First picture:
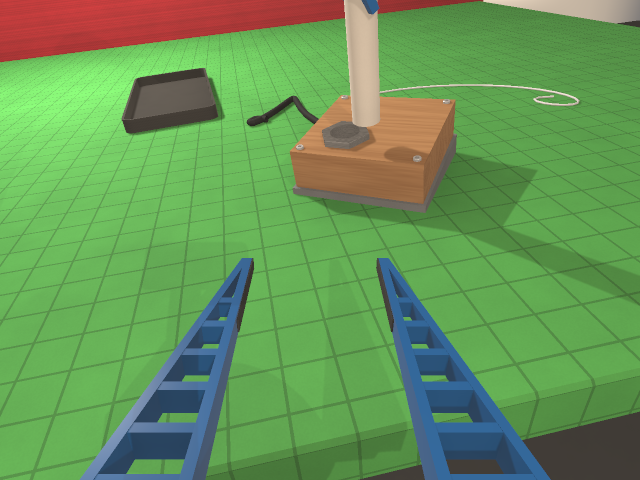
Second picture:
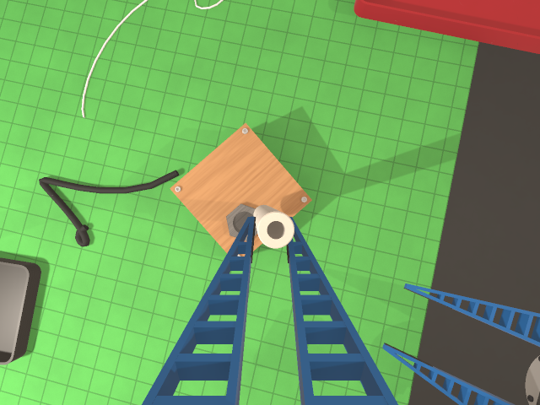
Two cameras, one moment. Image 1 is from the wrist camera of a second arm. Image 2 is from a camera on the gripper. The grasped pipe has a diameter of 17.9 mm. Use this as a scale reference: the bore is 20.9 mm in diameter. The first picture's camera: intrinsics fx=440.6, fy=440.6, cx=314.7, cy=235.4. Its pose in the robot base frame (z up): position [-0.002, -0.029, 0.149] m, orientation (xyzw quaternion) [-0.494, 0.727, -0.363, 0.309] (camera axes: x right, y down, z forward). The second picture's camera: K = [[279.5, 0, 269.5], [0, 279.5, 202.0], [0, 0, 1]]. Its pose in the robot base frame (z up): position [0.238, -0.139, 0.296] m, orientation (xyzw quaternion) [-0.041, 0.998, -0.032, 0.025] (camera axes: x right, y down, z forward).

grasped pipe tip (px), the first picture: (366, 120)
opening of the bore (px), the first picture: (344, 131)
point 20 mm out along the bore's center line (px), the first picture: (341, 103)
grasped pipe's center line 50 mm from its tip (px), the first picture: (362, 40)
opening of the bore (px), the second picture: (244, 222)
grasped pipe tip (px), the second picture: (263, 215)
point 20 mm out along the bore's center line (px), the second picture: (242, 225)
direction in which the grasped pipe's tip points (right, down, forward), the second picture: [-0.08, -0.02, 1.00]
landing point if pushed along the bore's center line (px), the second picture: (263, 214)
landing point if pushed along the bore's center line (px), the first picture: (367, 137)
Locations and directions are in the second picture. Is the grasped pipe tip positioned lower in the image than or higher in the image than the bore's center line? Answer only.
higher
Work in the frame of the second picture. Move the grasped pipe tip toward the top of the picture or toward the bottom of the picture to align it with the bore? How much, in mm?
down, 8.0 mm
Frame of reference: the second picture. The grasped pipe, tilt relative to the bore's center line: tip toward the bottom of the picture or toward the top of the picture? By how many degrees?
0°
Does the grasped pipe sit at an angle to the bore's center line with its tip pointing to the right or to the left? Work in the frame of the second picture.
left
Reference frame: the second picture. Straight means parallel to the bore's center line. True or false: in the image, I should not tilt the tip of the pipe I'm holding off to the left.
True
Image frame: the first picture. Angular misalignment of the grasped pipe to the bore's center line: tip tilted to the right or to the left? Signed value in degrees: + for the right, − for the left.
-1
